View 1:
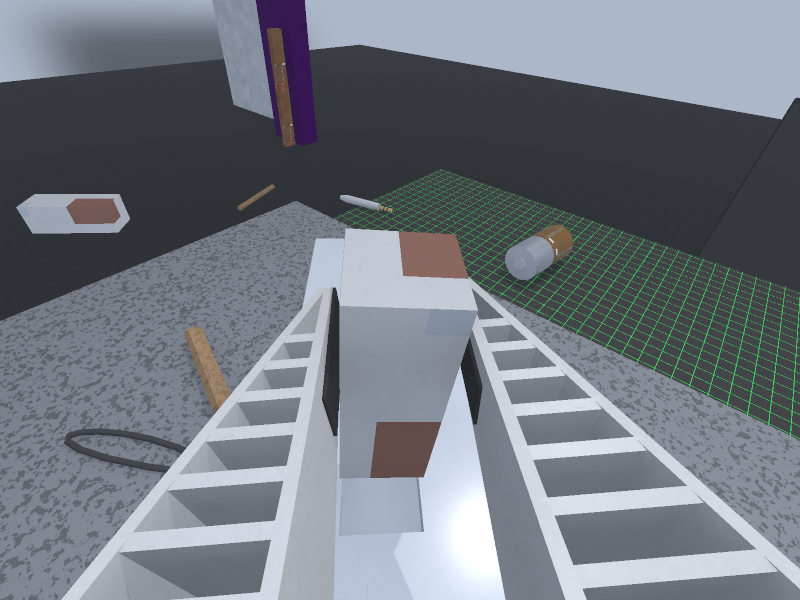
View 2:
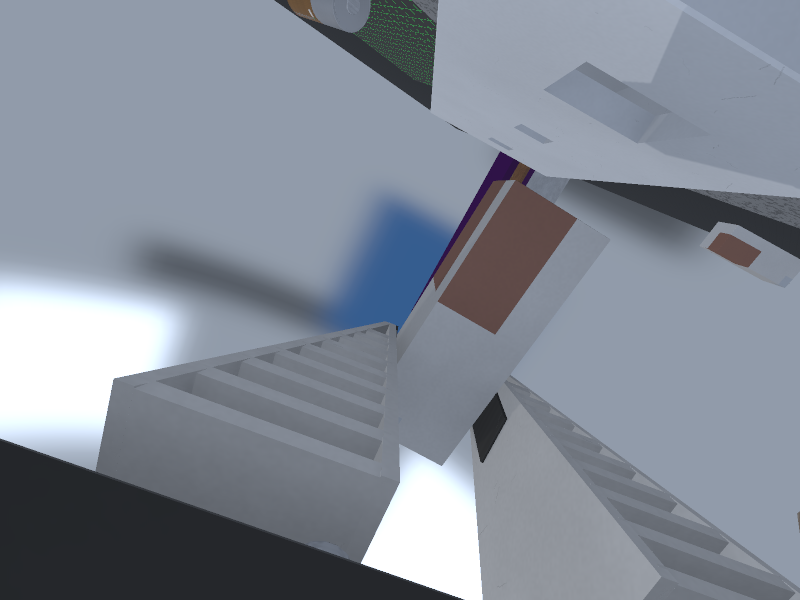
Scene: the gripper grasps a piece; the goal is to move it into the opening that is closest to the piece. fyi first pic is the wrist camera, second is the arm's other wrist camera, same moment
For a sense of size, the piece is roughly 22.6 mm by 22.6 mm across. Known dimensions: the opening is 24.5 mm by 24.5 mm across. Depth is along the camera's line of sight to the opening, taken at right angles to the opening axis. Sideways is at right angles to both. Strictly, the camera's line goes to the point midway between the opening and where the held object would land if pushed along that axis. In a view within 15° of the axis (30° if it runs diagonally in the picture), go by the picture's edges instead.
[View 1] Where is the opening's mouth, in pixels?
[380, 490]

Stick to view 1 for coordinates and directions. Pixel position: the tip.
[381, 438]

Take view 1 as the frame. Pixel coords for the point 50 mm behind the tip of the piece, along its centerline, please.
[398, 315]

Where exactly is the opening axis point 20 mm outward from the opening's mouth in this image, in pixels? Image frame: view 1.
[381, 458]

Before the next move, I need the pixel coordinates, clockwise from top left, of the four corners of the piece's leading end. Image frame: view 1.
[343, 404], [416, 404], [423, 477], [339, 478]

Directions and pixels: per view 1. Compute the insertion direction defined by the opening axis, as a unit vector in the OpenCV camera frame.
[-0.04, 0.77, 0.64]

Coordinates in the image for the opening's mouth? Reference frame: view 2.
[616, 109]

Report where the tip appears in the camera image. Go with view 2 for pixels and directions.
[545, 206]

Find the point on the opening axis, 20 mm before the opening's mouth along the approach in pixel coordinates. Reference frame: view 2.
[556, 204]

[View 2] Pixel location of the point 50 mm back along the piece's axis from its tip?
[428, 380]

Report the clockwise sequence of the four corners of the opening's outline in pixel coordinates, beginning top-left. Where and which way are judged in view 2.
[543, 89], [586, 61], [712, 135], [637, 143]

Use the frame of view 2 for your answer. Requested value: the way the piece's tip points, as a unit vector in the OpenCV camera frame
[0.50, -0.82, -0.26]

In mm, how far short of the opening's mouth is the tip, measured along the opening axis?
21.2 mm

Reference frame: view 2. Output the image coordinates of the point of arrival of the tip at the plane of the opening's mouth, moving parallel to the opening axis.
[604, 112]

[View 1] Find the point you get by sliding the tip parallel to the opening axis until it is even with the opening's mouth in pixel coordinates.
[380, 474]

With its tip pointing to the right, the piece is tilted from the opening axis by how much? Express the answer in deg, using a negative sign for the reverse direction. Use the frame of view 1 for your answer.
-3

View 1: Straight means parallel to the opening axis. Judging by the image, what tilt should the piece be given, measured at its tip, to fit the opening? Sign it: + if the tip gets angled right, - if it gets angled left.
3°

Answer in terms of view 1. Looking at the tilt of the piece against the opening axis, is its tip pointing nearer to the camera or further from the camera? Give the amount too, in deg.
Further, 3 degrees

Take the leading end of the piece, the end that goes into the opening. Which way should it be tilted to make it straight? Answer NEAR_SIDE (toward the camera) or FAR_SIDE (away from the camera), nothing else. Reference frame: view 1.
NEAR_SIDE

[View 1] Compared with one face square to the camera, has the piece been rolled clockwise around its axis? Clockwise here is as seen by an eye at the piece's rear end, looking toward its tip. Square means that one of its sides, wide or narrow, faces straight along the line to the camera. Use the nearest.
No

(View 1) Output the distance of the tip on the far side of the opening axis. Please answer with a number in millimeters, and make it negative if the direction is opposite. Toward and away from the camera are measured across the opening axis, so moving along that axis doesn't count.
+5.3

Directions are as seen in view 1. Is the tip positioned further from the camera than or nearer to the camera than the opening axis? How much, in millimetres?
Further, 5.3 mm

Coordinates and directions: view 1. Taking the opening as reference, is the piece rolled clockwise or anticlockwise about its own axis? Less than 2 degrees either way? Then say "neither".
neither

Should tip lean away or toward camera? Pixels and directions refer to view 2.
toward
